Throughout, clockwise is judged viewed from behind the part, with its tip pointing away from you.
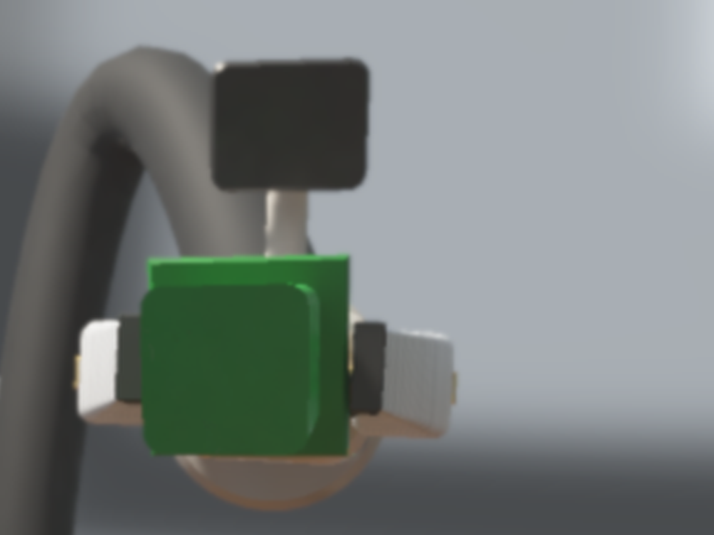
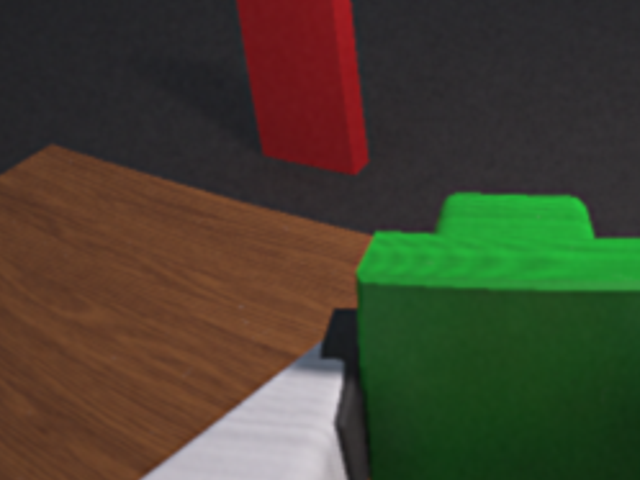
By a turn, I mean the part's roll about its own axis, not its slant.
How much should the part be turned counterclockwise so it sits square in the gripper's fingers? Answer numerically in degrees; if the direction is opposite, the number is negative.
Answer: 3
